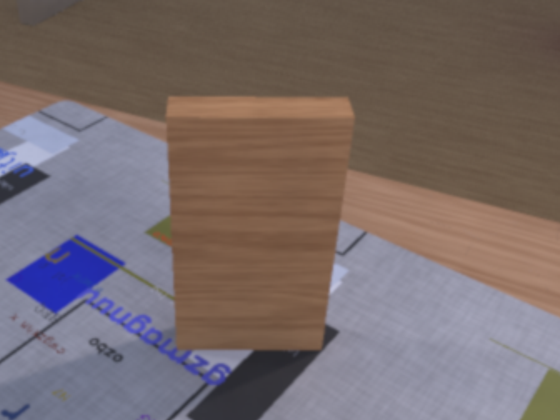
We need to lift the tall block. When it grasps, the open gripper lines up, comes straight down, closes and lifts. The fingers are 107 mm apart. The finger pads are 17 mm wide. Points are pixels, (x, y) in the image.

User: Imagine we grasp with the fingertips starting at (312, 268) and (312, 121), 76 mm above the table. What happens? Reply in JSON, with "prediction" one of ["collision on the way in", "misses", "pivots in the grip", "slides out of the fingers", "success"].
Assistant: {"prediction": "success"}
